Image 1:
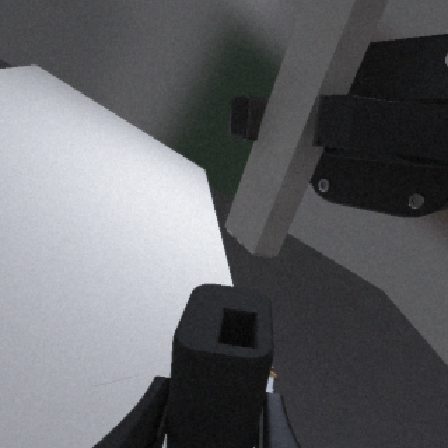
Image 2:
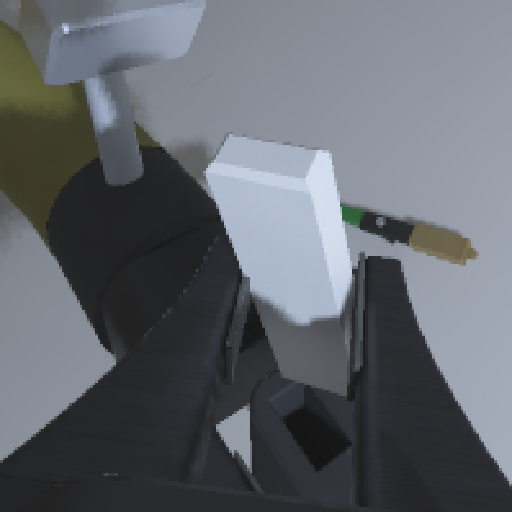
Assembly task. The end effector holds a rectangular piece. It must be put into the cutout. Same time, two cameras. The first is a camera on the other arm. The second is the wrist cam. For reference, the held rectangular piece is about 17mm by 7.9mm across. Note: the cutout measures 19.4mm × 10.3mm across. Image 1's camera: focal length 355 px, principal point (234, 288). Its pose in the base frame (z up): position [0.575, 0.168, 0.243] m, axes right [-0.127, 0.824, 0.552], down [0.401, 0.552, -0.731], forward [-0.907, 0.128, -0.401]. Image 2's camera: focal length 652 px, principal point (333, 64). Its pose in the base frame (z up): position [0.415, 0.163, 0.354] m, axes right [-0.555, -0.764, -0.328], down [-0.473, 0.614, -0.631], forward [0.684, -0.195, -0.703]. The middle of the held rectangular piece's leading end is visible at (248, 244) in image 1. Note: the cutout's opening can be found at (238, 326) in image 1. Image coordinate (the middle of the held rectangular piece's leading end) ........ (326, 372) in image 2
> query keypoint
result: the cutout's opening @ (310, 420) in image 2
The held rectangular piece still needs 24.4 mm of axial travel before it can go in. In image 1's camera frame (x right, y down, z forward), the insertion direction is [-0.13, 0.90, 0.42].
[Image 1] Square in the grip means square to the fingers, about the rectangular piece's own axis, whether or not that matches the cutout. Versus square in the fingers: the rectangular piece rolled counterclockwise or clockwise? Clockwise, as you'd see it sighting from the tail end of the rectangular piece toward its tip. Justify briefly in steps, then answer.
Across its tip, its midline runs from (240, 243) to (256, 245)
Square in the fingers, that would run from (241, 244) to (254, 244)
So it's rolled about 14° clockwise
So: clockwise
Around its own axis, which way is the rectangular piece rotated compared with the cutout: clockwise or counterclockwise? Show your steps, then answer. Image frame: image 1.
Across its tip, its midline runs from (240, 243) to (256, 245)
Matched to the cutout, that would run from (239, 241) to (257, 247)
So it's rolled about 33° counterclockwise
So: counterclockwise
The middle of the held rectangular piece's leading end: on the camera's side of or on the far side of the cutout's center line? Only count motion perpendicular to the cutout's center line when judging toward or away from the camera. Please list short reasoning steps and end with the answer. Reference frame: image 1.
Image 1: tip at (248, 244), cutout at (238, 326)
Image 2: tip at (326, 372), cutout at (310, 420)
Let g be the gap along the axis, d the offset away from image 1's camera, and s the offset to the right in image 1
s ≈ -0.7 mm
In image 1 it looks 23.0 mm out along the axis: 0.86 g + 0.51 d = 23.0
In image 2 it looks 9.2 mm out along the axis: 0.48 g - 0.7 d - 0.53 s = 9.2
Solving: g = 24.3 mm, d = 4.1 mm
So: far side
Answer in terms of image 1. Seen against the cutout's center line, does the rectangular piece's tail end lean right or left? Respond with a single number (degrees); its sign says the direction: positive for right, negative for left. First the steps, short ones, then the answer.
Tip at (248, 244)
50 mm back along its center line: (327, 42)
If it were straight, that would be at (280, 29)
The difference has a component of 48.0 px right
At about 4.51 px/mm, that's 48.0 / 4.51 = 10.6 mm
Its tail end leans asin(10.6 / 50) = 12° that way, so its tip points left
So: 12
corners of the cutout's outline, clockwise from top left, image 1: (224, 309), (255, 313), (255, 347), (217, 341)
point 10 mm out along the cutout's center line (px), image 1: (242, 296)
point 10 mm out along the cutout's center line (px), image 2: (311, 397)
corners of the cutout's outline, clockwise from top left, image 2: (270, 401), (304, 377), (352, 441), (316, 469)
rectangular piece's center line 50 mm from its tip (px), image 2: (287, 234)
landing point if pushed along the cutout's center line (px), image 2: (322, 433)
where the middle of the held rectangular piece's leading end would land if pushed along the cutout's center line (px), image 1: (237, 319)
